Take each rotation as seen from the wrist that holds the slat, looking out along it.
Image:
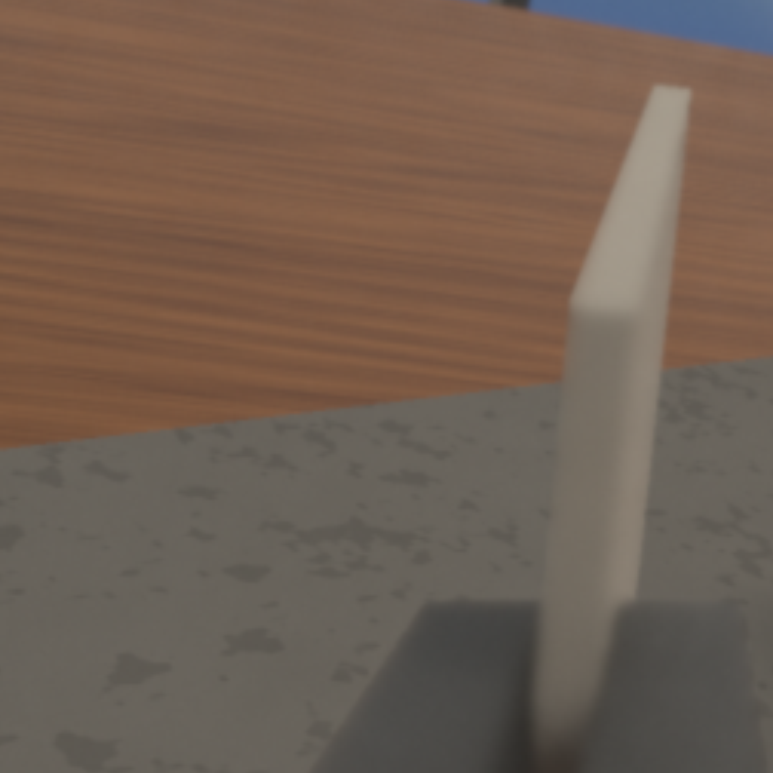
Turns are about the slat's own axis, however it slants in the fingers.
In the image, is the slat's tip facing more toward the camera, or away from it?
away
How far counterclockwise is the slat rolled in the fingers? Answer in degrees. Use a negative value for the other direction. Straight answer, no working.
-7
